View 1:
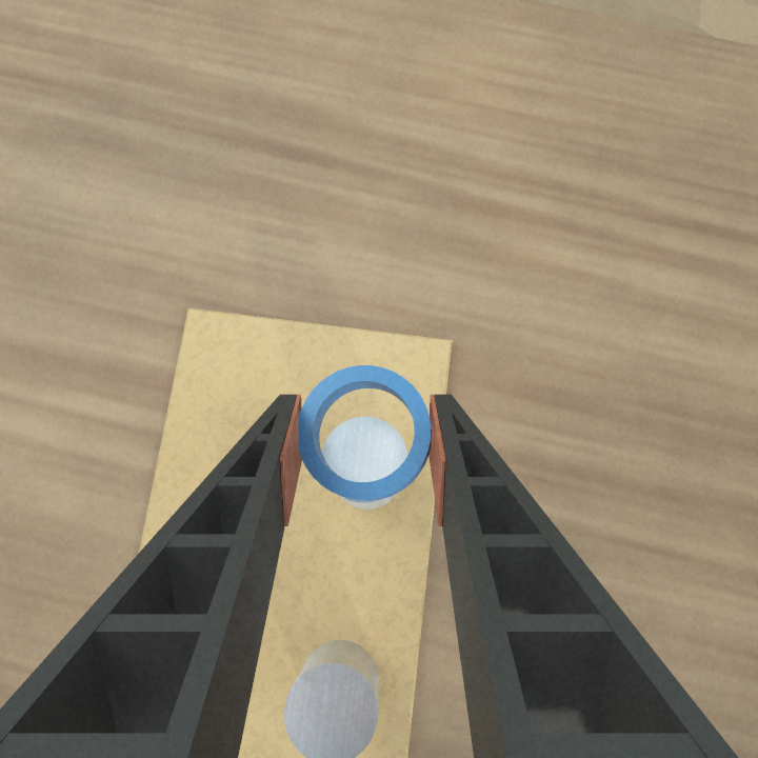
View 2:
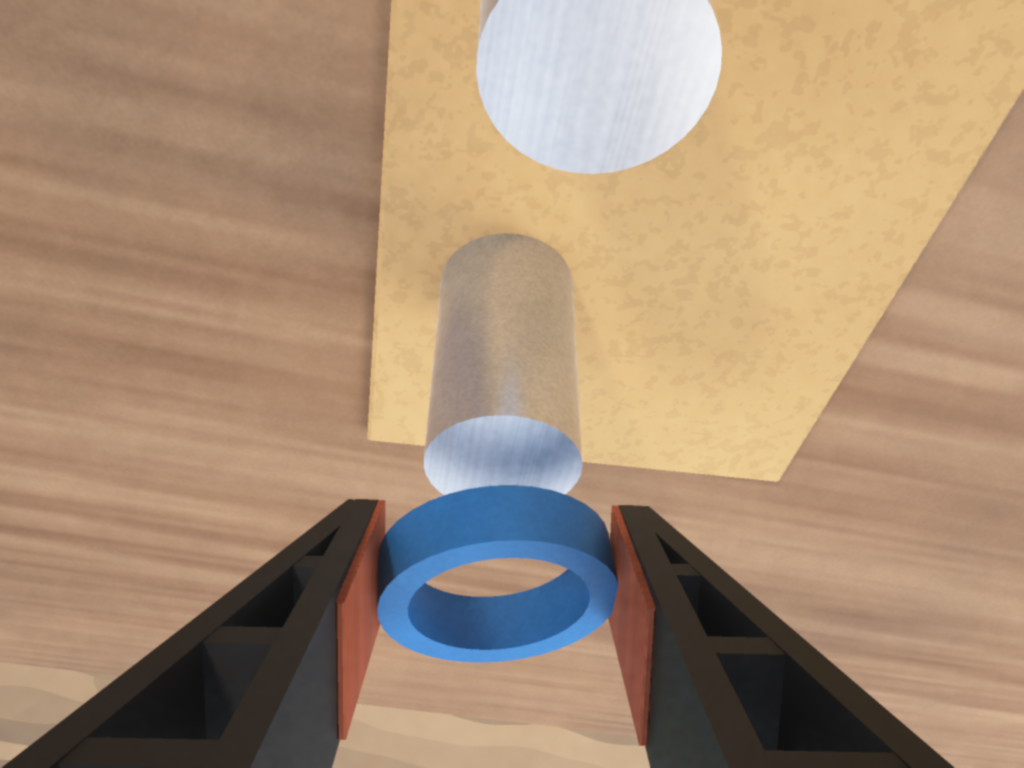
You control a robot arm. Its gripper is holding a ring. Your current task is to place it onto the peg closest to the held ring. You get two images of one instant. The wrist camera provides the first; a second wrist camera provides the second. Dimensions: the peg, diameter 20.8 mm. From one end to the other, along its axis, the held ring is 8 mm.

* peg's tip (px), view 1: [364, 459]
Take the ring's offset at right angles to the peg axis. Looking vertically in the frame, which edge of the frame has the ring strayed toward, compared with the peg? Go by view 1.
The top edge
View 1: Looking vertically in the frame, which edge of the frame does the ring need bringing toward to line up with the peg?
The bottom edge
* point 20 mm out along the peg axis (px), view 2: [500, 605]
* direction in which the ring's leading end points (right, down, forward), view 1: [0.10, 0.22, 0.97]
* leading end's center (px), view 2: [494, 552]
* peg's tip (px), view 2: [503, 466]
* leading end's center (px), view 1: [367, 435]
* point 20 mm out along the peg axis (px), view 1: [362, 448]
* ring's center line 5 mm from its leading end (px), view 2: [497, 587]
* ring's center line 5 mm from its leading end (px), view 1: [364, 432]
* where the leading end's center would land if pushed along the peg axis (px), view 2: [496, 485]
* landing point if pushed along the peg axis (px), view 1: [368, 442]
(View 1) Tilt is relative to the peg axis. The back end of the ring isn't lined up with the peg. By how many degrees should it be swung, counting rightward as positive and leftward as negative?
+5.8°
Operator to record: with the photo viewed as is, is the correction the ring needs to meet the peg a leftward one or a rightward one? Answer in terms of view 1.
Leftward
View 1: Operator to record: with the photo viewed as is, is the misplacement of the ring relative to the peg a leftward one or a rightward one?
Rightward
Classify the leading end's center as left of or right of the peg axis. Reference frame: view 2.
left
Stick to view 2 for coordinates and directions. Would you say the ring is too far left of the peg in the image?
Yes
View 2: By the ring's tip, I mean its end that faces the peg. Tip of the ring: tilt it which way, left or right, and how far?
5.8° to the right
